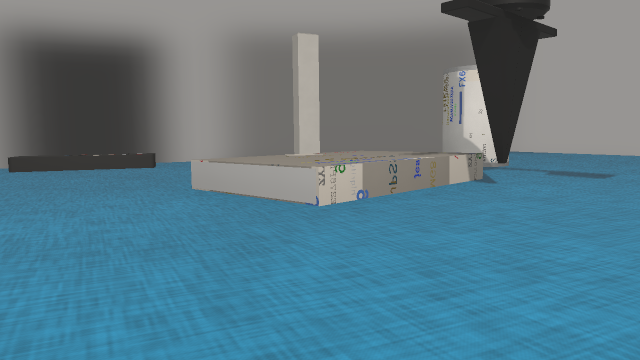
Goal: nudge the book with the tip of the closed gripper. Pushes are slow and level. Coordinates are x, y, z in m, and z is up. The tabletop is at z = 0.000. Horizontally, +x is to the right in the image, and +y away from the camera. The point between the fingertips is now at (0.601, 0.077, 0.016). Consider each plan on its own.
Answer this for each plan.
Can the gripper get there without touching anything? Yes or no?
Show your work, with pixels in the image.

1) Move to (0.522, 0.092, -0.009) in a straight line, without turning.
Path of the gripper's tip: (502, 163) to (388, 196)
Height above the table: 0.016 m to -0.009 m
After 0.036 m, a finger hits the book at (443, 156).
Answer: No

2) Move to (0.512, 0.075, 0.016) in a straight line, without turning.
Path of the gripper's tip: (502, 163) to (378, 165)
Height above the table: 0.016 m to 0.016 m
After 0.043 m, a finger hits the book at (436, 157).
Answer: No
